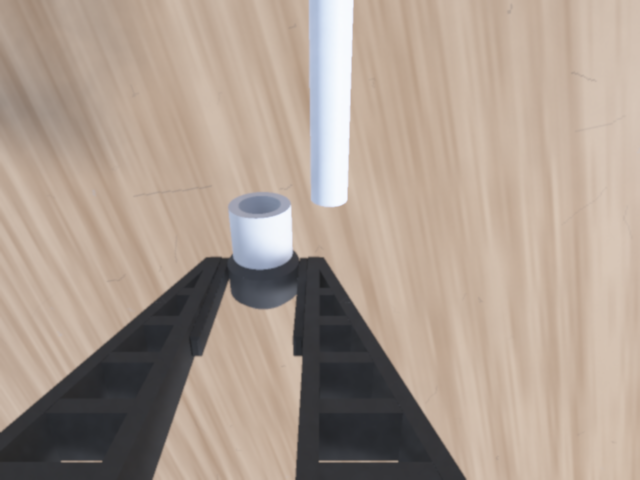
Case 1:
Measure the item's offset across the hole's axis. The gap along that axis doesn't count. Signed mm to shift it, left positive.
15 mm
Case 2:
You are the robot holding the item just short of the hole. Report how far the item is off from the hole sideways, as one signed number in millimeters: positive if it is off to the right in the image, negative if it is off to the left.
+15 mm
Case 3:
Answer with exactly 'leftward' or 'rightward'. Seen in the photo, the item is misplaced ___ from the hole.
rightward
